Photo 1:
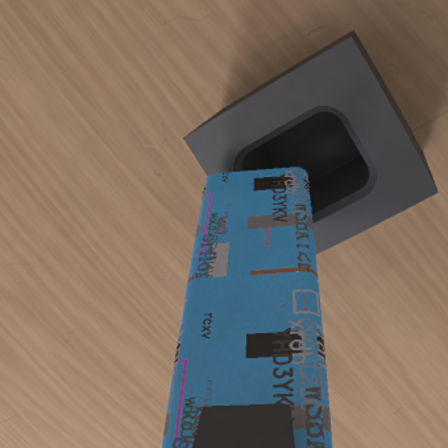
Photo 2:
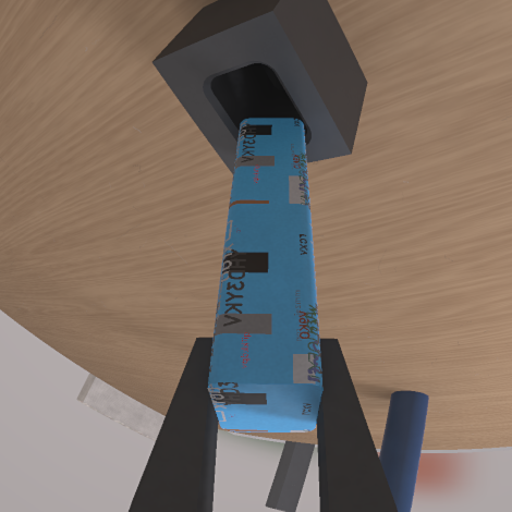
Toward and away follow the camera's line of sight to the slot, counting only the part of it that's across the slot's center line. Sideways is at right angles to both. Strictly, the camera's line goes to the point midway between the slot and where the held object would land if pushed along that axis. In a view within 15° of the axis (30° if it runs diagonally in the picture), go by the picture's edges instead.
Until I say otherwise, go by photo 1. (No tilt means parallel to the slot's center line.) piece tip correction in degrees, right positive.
14.4
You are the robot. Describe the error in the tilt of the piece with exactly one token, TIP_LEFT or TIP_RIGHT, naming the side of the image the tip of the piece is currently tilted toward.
TIP_LEFT
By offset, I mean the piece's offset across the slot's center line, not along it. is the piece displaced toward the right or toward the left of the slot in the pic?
toward the left
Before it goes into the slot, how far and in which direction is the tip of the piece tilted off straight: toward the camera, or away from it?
10.7° toward the camera
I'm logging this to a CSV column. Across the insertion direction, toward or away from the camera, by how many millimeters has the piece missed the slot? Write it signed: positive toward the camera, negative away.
-11.5
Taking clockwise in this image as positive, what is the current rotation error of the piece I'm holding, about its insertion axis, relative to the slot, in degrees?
+27.9°
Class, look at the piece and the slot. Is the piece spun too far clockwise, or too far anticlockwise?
clockwise
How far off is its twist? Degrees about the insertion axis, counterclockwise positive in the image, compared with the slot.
-27.9
